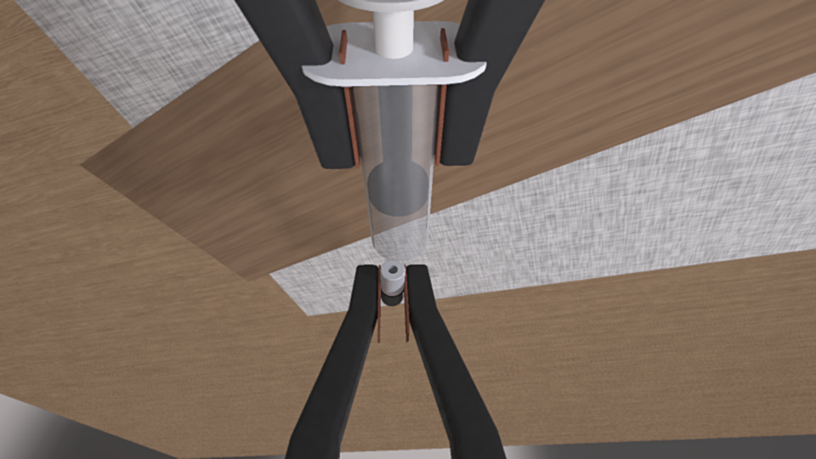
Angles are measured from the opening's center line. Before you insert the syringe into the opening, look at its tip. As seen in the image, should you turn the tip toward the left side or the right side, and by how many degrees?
The left side, 3 degrees
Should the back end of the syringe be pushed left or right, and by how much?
Right, 3°
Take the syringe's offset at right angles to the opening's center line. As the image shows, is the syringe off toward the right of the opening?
Yes
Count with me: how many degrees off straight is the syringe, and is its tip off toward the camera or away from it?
3 degrees, away from the camera.
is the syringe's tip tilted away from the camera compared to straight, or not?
yes
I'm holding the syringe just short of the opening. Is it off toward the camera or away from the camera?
It's off away from the camera.
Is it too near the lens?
No
